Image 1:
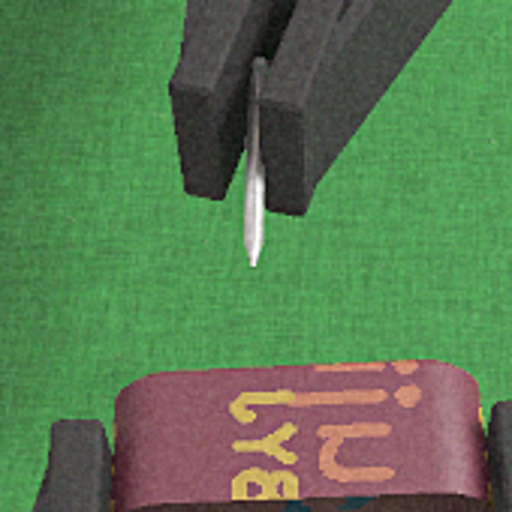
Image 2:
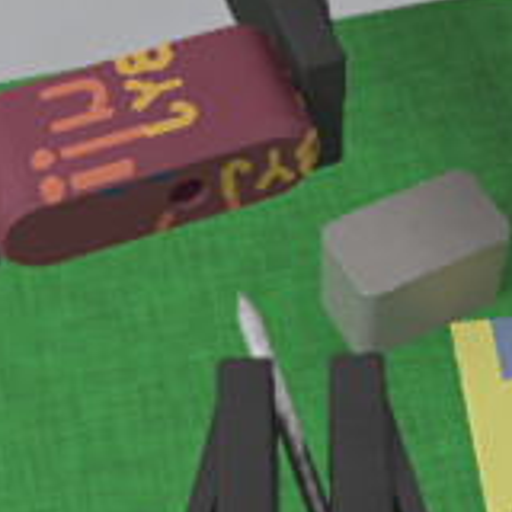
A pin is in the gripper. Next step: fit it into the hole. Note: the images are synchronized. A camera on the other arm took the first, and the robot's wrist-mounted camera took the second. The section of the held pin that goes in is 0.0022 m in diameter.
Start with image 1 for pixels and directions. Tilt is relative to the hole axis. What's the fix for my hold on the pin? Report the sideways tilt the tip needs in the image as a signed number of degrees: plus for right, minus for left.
2°
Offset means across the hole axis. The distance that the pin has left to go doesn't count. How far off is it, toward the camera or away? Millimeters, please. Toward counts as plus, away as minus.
+1.7 mm
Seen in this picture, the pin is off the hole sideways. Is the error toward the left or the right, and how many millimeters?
Toward the left, 0.9 mm
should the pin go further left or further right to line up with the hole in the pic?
further right
